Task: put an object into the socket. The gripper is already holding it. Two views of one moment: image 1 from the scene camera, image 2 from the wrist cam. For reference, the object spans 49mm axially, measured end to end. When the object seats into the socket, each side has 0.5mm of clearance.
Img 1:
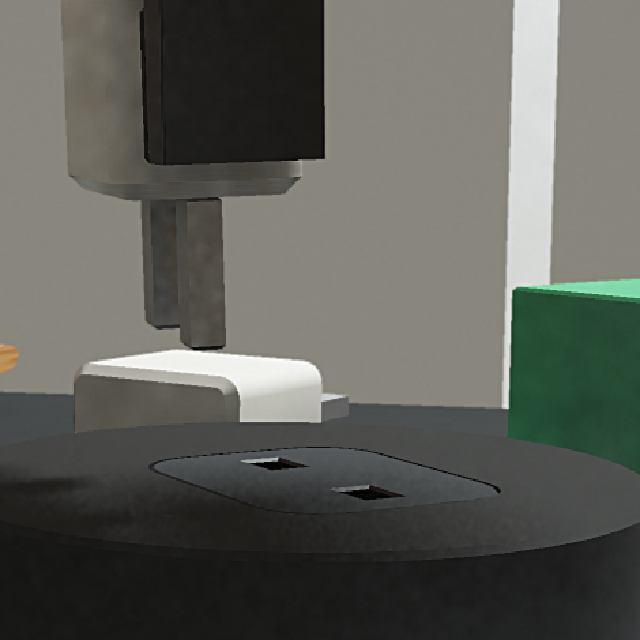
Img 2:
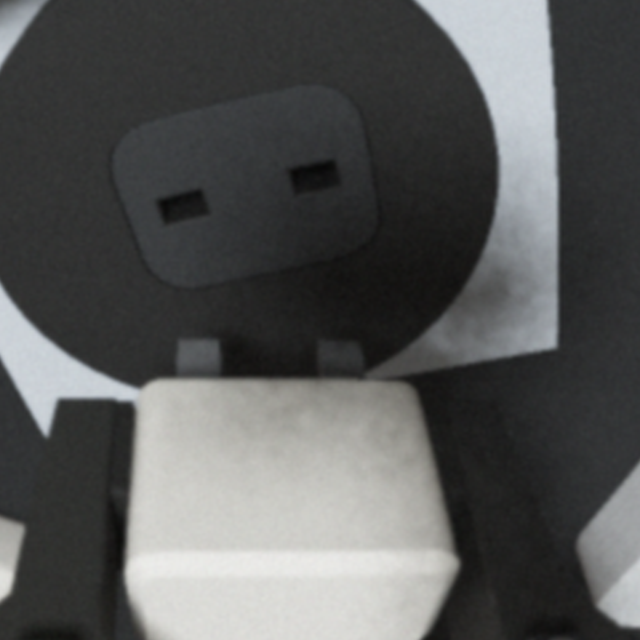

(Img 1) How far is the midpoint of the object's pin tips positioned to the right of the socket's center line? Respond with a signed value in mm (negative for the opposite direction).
-16.6

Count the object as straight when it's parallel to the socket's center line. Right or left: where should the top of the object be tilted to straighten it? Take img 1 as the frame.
right

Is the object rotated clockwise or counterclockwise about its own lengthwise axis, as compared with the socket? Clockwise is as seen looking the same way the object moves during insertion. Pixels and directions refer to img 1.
clockwise

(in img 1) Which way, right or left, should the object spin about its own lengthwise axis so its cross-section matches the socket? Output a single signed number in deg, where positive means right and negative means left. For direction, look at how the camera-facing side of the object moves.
16

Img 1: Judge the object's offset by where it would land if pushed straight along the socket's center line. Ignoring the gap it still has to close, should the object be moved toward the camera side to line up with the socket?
No

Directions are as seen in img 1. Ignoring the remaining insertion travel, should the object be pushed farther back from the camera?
Yes.

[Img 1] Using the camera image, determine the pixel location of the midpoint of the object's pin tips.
[183, 336]

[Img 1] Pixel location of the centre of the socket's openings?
[319, 477]

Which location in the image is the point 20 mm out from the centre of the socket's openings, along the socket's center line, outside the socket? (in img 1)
[321, 316]

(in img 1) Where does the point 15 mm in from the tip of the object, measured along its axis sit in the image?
[179, 209]

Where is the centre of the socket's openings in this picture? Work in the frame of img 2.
[248, 193]

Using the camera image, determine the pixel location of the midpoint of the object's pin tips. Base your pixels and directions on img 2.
[268, 347]

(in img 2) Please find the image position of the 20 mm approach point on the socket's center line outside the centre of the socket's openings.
[255, 257]

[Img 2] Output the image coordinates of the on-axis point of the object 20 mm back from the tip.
[276, 440]

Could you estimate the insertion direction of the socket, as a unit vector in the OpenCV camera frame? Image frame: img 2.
[0.01, -0.74, 0.67]

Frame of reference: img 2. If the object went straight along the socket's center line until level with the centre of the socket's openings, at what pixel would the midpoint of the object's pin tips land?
[262, 283]

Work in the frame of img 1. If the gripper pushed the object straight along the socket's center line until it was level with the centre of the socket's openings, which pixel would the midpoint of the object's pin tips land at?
[182, 486]
